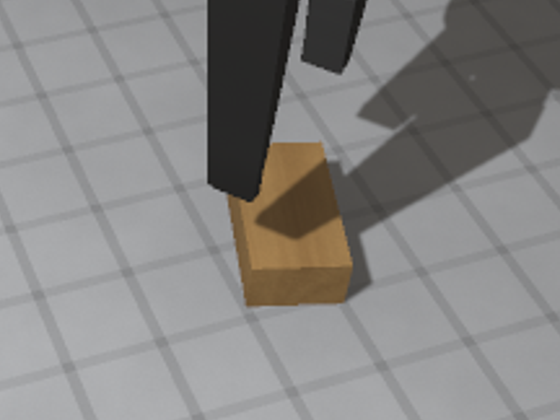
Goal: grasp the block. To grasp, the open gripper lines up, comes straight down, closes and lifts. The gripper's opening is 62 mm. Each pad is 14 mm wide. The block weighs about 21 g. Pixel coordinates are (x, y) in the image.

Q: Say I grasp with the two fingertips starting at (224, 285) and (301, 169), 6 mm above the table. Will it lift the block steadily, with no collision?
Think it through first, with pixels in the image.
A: Way in: a finger hits the block at (304, 143).
Answer: No
